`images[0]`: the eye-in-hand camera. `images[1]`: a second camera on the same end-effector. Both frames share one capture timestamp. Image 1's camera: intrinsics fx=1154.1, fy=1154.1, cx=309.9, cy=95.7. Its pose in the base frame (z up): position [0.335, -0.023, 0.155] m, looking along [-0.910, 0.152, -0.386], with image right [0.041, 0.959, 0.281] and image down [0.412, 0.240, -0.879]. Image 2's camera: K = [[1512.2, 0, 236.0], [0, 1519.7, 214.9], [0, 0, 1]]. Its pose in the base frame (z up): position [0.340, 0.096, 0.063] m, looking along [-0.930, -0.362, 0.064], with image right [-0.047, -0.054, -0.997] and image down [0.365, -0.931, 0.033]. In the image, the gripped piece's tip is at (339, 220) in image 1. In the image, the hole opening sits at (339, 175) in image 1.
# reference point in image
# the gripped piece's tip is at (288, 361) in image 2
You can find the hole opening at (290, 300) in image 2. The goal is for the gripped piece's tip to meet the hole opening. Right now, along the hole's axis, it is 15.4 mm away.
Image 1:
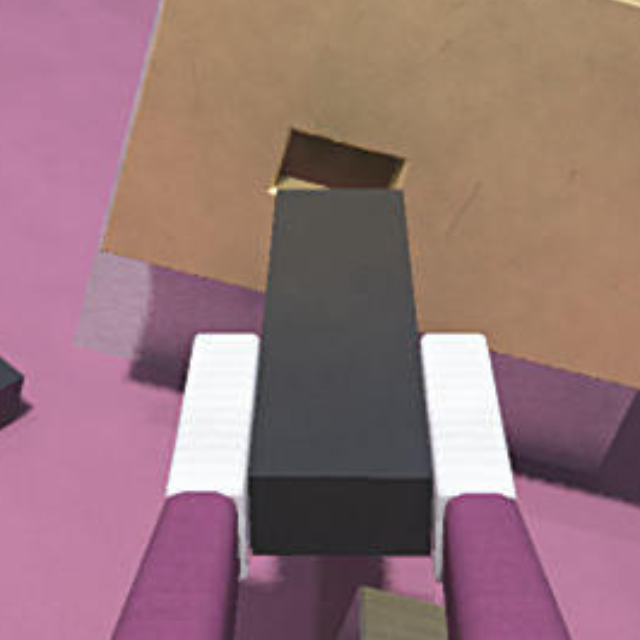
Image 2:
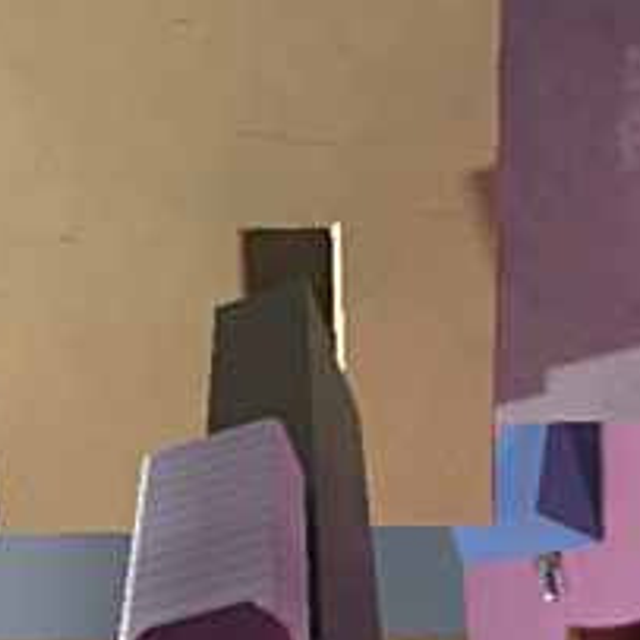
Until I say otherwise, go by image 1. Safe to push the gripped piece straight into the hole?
Not yet. Turn the gripped piece 17.1° clockwise, as seen from its tail end. Then slide it straight in.
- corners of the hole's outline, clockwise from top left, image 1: (291, 130), (405, 161), (384, 219), (273, 189)
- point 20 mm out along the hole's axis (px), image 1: (340, 235)
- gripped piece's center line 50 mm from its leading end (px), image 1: (340, 439)
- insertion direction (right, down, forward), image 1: [0.02, -0.40, 0.92]
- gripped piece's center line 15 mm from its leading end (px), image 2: (290, 431)
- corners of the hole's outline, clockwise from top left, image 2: (241, 231), (333, 228), (337, 367), (249, 369)
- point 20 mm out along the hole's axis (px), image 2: (288, 381)
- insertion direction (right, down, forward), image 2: [0.04, -0.42, 0.91]
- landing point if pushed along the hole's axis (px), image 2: (290, 300)
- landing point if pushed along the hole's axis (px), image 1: (338, 175)
